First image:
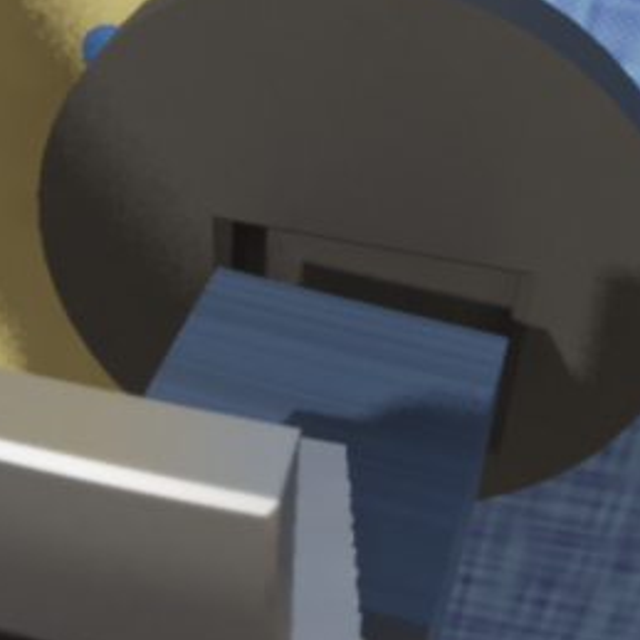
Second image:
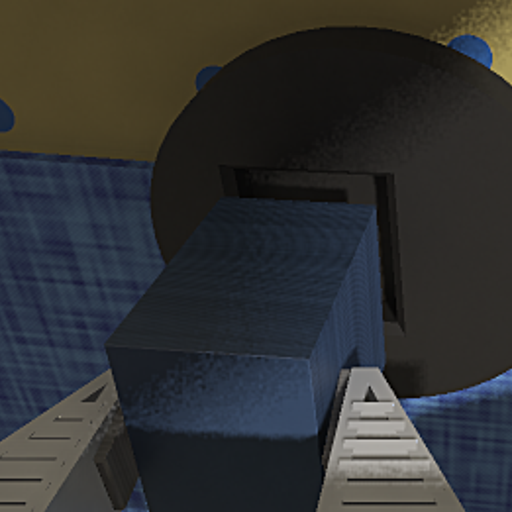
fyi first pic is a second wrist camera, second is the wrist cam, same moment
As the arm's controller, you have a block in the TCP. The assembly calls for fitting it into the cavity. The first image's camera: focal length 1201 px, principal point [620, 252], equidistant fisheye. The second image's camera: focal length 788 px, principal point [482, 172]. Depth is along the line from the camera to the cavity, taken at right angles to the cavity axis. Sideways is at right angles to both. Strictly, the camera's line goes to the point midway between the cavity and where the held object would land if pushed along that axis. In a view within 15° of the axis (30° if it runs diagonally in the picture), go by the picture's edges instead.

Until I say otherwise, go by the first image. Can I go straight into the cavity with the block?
Not yet. Tilt the block's tail end 5° right, pivoting on its leading end. Then slide it straight in.

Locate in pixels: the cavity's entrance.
[363, 343]

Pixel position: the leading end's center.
[353, 385]

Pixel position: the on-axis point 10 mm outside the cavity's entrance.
[349, 395]

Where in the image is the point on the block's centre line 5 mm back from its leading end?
[342, 411]

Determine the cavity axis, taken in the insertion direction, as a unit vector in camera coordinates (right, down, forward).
[0.02, -0.61, 0.79]

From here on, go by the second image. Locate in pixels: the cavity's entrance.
[317, 255]

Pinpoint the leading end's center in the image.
[307, 282]

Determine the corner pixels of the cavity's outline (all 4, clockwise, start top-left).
[229, 174], [384, 181], [396, 328], [259, 320]

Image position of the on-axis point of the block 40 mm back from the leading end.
[232, 434]

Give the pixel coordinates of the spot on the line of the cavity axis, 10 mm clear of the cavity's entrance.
[304, 287]

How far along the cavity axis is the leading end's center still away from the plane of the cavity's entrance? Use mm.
8.4 mm

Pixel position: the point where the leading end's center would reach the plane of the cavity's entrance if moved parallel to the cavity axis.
[318, 256]

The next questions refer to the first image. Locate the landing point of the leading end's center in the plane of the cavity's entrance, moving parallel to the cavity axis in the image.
[364, 342]

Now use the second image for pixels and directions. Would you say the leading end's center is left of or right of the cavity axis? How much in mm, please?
right, 0.3 mm
